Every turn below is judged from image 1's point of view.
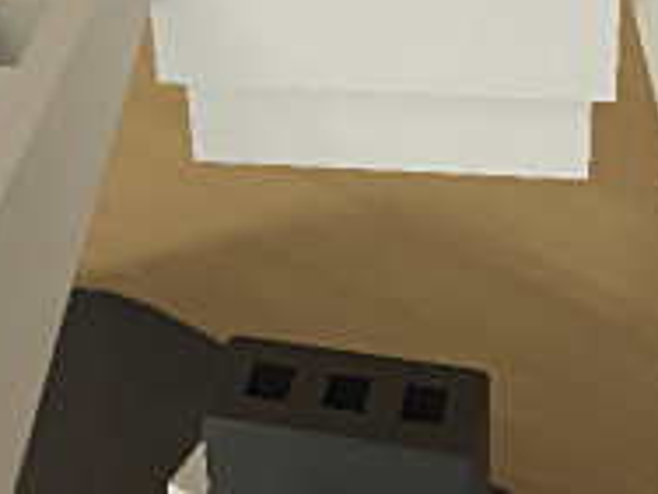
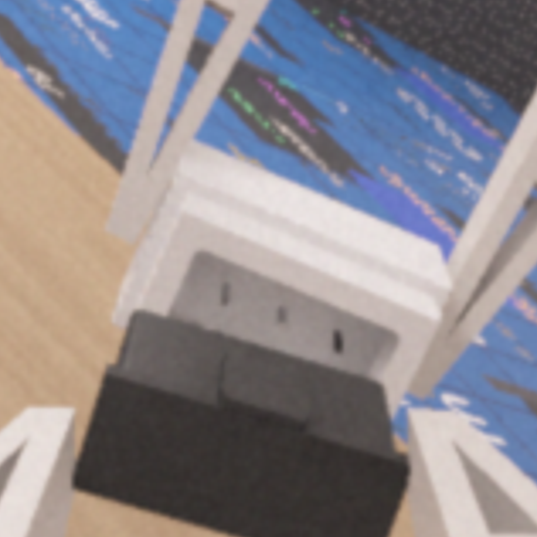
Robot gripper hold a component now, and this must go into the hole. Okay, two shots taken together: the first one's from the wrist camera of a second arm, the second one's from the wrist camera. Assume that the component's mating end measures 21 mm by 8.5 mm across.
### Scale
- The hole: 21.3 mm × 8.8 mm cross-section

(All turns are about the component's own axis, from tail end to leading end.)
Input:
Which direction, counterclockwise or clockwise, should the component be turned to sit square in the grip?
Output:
Clockwise
